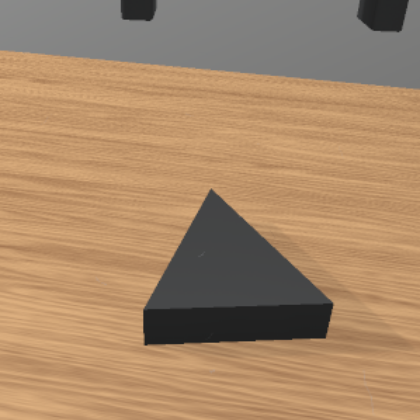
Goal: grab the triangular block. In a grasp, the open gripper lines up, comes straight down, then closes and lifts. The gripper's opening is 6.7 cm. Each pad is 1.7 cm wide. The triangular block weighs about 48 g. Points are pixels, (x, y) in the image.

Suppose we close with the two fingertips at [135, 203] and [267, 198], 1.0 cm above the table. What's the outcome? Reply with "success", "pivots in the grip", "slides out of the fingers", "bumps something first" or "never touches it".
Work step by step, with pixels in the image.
Way in: clear.
The fingers overlap it by 0.7 cm from their tips.
Width at the pads: 0.5 cm
Once gripped, the pads press on it about 20° from head-on.
Weight: about 48 g
Center of mass: [226, 275], 5.5 cm horizontally from the middle of where it's gripped
The pads can hold that.
Answer: success
